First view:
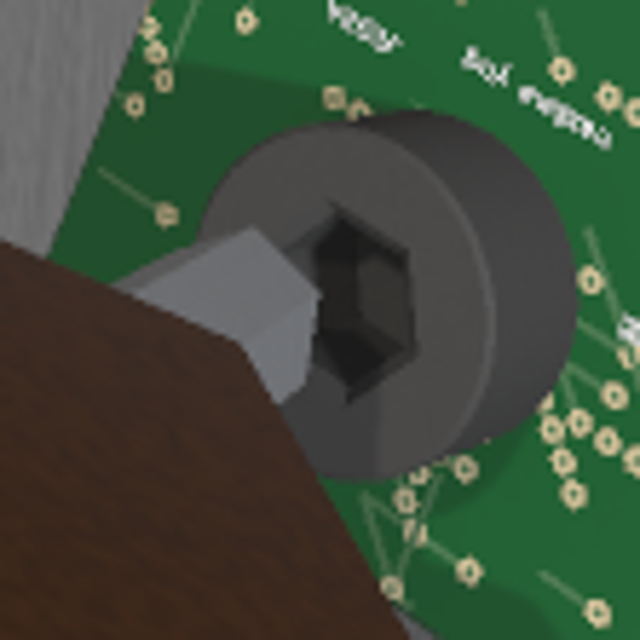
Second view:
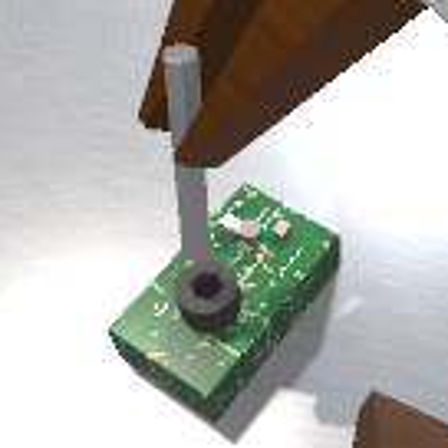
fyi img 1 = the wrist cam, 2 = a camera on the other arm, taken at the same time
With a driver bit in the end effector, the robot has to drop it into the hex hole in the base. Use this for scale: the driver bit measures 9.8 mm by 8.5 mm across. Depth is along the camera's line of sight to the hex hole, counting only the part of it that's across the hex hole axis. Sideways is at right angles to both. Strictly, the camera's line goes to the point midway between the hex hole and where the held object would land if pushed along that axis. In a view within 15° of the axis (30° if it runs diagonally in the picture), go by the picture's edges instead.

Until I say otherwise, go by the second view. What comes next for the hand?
Swing the driver bit's rear end 7° left and 11° toward the camera, pivoting on its tip. Twist it 15° counterclockwise, as seen from its rear end. Move the driver bit 2.5 mm toward the camera. Then push it straight in.
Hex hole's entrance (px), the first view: (334, 301)
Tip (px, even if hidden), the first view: (241, 314)
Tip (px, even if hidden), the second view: (196, 253)
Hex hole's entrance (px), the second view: (206, 285)
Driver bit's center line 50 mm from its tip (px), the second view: (186, 120)
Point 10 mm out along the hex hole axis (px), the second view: (201, 269)
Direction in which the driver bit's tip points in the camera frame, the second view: [-0.06, 0.75, 0.66]
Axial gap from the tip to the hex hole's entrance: 15.2 mm
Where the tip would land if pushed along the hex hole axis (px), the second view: (203, 279)
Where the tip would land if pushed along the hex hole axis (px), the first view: (365, 280)
